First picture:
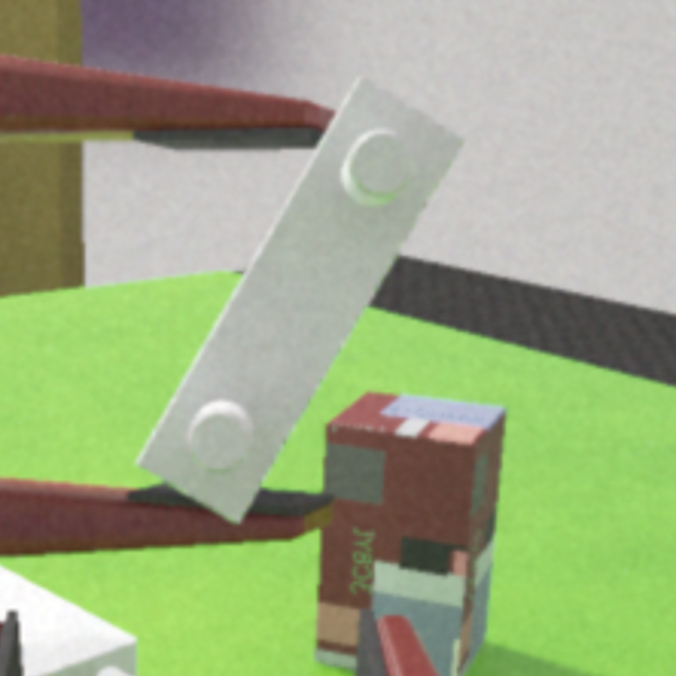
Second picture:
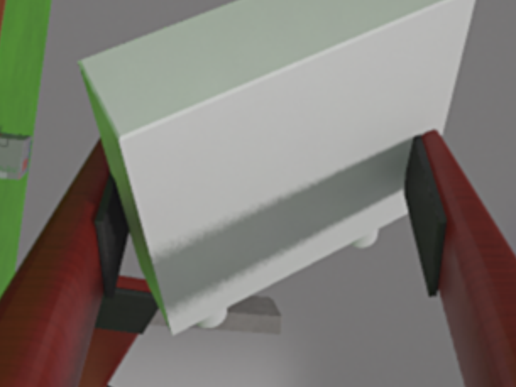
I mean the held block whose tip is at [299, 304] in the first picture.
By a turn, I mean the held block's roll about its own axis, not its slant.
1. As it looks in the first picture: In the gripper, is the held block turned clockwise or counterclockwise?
Clockwise
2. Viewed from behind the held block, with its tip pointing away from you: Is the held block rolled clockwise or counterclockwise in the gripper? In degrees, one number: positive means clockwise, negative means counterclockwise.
-28.6
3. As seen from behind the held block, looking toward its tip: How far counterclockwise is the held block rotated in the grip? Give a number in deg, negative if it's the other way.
+28.6
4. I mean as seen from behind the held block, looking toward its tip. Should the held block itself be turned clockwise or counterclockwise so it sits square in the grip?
Clockwise
